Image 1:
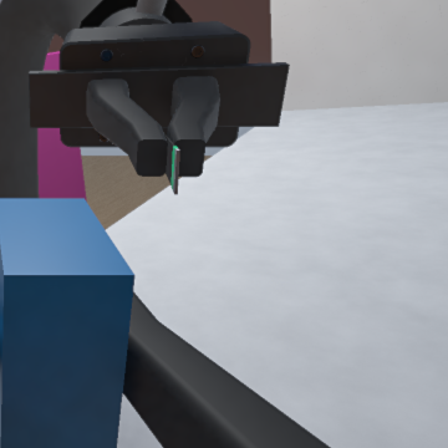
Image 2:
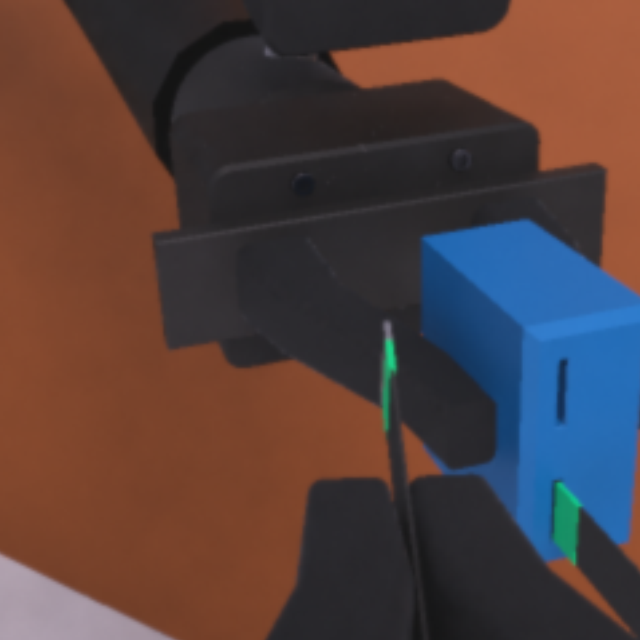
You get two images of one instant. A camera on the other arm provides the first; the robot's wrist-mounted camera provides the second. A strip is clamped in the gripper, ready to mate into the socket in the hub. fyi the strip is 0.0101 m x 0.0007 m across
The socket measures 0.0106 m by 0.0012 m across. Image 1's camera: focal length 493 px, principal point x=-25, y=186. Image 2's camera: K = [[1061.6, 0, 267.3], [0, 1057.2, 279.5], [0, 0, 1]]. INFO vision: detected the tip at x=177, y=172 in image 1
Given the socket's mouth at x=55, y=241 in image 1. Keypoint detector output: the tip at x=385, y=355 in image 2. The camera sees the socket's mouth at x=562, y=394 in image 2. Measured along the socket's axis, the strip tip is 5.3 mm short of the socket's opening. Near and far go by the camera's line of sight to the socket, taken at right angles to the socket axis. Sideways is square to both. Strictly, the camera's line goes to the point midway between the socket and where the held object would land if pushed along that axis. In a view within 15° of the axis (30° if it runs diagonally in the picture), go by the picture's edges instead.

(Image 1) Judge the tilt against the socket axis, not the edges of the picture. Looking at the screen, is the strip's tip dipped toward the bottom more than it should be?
No
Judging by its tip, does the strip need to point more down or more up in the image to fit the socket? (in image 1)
down
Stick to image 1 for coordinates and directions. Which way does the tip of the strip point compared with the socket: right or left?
Left
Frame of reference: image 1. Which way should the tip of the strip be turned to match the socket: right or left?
Right
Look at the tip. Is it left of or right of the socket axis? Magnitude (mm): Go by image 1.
right, 28 mm
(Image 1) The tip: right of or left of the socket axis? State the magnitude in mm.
right, 28 mm
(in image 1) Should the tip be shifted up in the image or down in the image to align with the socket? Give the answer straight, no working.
down
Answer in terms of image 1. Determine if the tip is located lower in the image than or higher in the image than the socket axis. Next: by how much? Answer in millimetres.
higher, 14 mm
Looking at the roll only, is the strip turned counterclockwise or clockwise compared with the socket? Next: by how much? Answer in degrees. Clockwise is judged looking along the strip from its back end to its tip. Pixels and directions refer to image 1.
clockwise, 2°
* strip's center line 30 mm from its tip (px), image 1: x=167, y=156
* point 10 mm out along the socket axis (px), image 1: x=48, y=224
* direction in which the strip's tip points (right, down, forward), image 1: [-0.29, 0.18, -0.94]
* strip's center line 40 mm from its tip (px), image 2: x=413, y=606
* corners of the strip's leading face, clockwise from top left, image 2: x=383, y=321, x=389, y=321, x=386, y=389, x=380, y=389
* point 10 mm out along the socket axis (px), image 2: x=601, y=430
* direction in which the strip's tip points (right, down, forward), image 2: [0.03, -0.51, 0.86]
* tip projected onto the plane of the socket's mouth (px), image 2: x=370, y=337
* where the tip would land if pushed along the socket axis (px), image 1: x=186, y=179
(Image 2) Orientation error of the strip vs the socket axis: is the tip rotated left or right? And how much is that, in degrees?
right, 17°
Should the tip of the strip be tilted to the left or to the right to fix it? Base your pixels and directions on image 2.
The tip should be tilted to the left.
